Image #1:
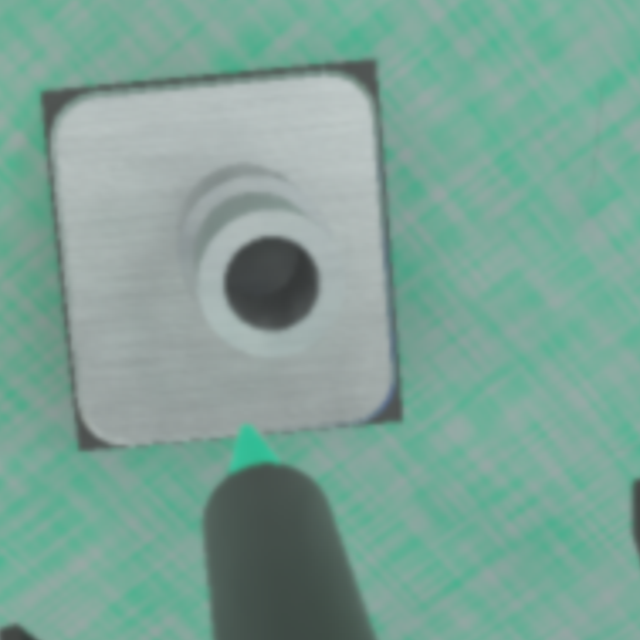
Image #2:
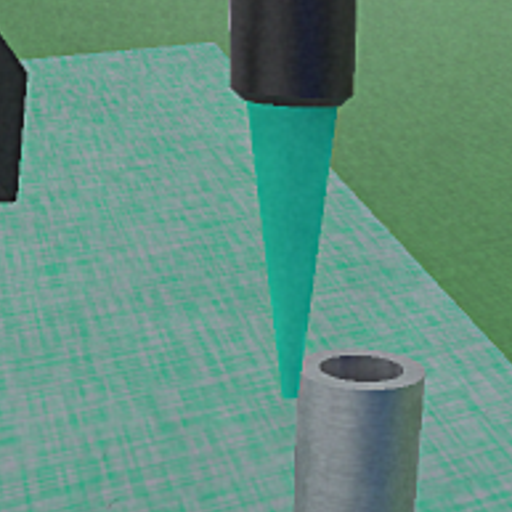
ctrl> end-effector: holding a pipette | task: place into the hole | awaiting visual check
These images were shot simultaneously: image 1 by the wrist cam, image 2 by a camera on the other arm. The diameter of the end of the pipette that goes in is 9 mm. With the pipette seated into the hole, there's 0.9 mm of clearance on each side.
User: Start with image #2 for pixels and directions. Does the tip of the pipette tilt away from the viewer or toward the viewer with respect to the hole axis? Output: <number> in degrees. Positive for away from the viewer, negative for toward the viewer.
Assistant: 3
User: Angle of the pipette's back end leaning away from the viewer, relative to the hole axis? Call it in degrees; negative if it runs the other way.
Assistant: -3
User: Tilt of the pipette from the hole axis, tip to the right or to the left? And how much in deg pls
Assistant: 1° right
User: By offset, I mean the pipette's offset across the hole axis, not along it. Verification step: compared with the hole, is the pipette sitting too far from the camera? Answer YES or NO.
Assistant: NO
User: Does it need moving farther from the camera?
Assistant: Yes.
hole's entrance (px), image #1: [271, 283]
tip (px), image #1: [246, 431]
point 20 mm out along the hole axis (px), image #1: [284, 308]
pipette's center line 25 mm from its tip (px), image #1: [261, 499]
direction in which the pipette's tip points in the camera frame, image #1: [-0.01, -0.21, 0.98]
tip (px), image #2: [290, 396]
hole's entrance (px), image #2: [361, 368]
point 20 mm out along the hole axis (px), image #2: [369, 210]
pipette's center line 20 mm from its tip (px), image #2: [291, 219]
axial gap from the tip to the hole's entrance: 1.1 mm
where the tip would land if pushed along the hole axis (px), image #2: [290, 405]
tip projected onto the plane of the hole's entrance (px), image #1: [246, 429]
